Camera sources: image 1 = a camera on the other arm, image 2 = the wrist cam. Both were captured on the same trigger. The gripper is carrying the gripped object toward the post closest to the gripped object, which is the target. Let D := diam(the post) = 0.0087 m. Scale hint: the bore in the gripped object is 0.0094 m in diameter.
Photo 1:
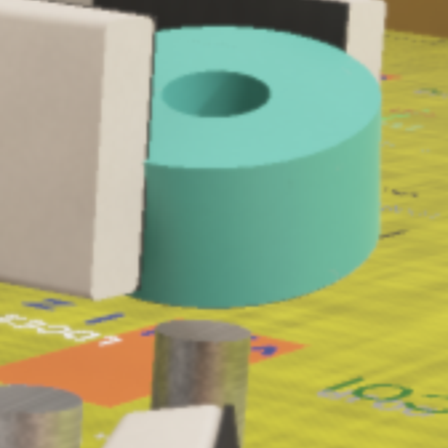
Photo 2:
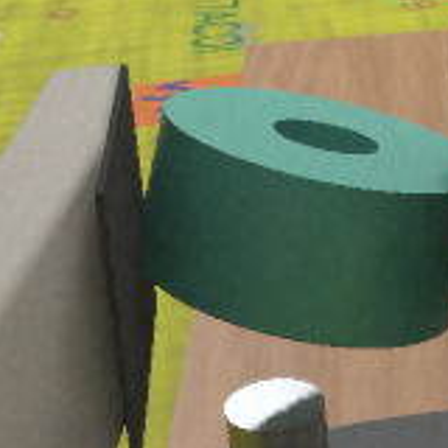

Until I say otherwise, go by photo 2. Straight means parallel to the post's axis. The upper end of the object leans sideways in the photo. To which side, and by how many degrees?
Right, 17°
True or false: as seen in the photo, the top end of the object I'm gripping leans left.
False
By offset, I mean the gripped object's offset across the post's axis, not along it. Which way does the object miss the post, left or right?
right
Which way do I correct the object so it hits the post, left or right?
left
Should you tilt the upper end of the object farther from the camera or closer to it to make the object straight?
closer
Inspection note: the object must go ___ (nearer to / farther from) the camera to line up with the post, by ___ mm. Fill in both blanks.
Nearer to, 3 mm
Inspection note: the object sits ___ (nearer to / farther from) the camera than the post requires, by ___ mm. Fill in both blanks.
Farther from, 3 mm
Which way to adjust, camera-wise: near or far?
Near.
